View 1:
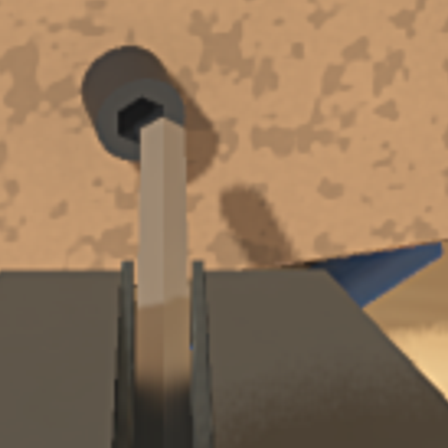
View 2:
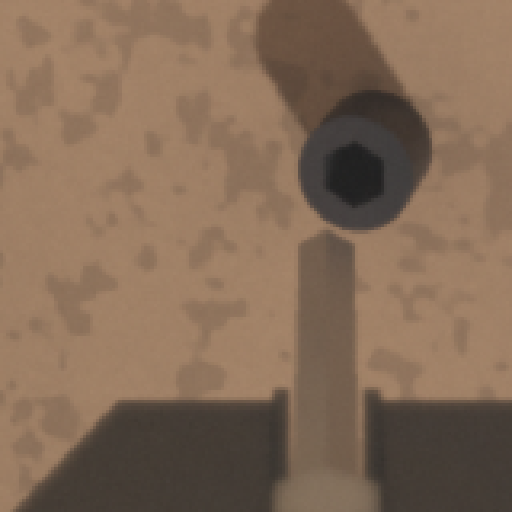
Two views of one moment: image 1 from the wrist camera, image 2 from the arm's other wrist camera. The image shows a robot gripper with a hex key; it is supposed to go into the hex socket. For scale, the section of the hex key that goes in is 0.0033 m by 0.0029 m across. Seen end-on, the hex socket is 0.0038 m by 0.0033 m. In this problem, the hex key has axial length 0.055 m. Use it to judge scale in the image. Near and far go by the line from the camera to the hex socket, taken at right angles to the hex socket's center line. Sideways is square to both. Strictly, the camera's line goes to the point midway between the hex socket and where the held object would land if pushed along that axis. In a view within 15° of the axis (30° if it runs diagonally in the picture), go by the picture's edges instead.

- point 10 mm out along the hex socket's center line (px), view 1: (178, 198)
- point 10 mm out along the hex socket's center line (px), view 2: (306, 240)
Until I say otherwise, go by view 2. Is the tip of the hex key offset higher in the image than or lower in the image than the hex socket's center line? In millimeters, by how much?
lower, 2 mm
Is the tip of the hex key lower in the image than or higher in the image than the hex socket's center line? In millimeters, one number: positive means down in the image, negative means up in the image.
2
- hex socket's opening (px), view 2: (354, 174)
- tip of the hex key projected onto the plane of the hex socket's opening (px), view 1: (139, 92)
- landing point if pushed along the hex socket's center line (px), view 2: (356, 214)
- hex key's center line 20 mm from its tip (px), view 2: (326, 466)
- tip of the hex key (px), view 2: (326, 256)
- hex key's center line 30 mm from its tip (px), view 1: (163, 403)
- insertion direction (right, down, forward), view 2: [0.25, -0.12, 0.96]
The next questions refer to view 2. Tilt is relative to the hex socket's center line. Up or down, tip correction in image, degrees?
Down 5°
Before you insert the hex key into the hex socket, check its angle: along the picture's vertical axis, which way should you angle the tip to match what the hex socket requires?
Down
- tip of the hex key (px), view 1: (163, 139)
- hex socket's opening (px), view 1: (141, 120)
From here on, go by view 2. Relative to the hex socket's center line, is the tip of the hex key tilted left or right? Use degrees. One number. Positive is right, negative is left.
-15
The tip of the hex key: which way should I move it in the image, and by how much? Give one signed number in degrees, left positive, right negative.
-15°
